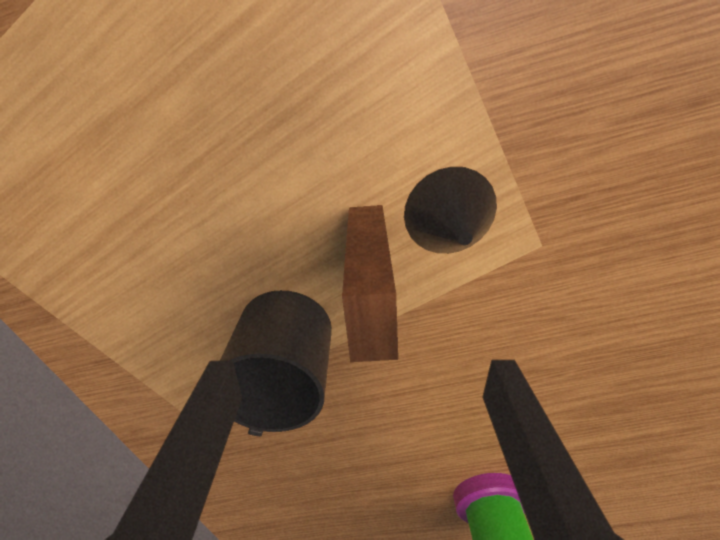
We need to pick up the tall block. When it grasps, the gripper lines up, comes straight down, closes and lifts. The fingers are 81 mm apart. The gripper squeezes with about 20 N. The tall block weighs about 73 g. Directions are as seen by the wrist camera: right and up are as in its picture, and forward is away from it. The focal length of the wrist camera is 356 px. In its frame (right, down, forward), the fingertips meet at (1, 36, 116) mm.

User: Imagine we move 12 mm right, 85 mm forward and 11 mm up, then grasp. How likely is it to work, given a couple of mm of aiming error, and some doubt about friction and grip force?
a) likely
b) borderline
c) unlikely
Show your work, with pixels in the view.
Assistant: Open fingertips: (311, 315) and (454, 314)
Their height above the table: 92 mm
Way in: clear.
The fingers overlap it by 25 mm from their tips.
Width at the pads: 27 mm
Once gripped, the pads press on it head-on.
Weight: about 73 g
Center of mass: (369, 269), 10 mm horizontally from the middle of where it's gripped
The pads can hold that.
Answer: a

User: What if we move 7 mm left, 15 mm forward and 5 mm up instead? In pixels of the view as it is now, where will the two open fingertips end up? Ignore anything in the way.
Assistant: (233, 353) and (453, 352)

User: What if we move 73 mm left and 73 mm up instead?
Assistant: (14, 158) and (262, 156)

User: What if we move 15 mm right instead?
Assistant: (284, 380) and (533, 379)

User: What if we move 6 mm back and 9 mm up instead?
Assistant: (231, 356) and (492, 355)

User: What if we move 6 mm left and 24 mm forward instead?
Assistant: (244, 361) and (450, 360)

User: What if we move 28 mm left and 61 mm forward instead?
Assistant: (224, 342) and (387, 341)

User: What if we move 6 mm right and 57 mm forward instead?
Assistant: (291, 344) and (457, 343)
